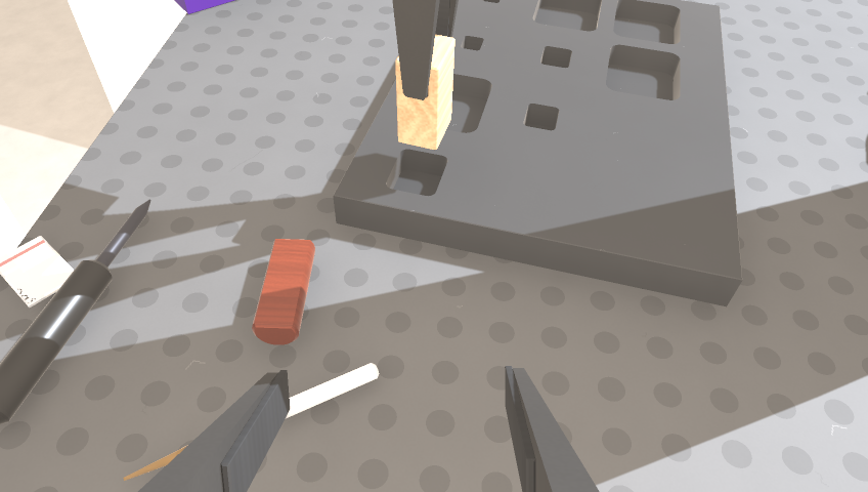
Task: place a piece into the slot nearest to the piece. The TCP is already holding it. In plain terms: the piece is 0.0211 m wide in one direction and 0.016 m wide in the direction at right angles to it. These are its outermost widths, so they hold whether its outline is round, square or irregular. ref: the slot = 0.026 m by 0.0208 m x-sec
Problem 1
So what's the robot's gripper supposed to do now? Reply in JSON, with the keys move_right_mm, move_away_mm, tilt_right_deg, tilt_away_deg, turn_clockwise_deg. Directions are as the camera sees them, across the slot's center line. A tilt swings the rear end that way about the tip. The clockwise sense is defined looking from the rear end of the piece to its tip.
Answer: {"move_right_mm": -2.8, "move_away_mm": -4.6, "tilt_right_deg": 1, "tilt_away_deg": 2, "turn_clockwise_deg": -3}
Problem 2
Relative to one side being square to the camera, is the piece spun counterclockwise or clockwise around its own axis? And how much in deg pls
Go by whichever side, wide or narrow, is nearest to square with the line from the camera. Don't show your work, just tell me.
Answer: 18 deg clockwise
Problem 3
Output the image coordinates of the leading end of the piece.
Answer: [425, 130]
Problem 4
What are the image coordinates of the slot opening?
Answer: [417, 171]
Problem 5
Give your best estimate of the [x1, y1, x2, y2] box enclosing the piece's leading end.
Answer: [399, 111, 450, 150]
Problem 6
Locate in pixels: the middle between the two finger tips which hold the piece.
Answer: [426, 78]
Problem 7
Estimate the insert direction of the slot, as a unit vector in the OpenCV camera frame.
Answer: [-0.03, 0.67, 0.74]
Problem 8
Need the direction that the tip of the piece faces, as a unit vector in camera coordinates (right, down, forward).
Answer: [-0.02, 0.65, 0.76]
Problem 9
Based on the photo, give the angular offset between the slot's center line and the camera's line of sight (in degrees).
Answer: 49
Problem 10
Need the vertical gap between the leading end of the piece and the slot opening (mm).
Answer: 17.7
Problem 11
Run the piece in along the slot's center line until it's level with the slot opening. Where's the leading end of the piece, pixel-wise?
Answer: [424, 164]
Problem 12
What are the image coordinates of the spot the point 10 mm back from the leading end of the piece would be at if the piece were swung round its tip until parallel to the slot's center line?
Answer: [425, 109]
